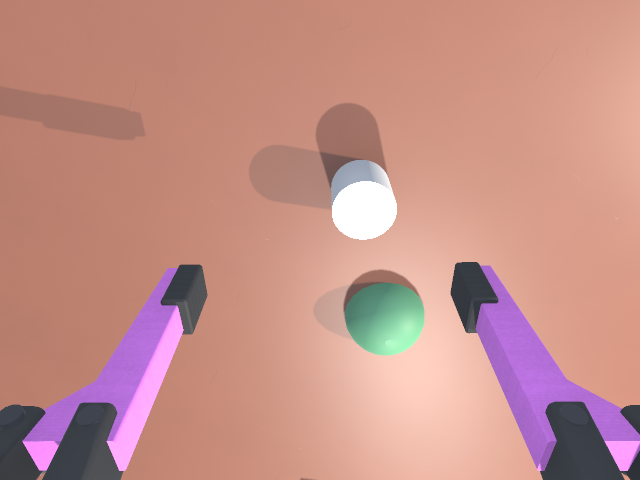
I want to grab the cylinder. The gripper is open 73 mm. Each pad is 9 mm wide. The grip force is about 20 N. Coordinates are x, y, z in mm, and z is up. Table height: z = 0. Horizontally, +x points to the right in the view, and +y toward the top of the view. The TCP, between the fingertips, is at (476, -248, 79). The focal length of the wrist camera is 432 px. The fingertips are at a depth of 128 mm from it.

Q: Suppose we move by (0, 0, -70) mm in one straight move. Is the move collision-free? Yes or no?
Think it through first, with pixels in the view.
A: Path of the gripper's tip: (328, 279) to (327, 185)
Height above the table: 79 mm to 9 mm
Nothing is in the way.
Answer: Yes
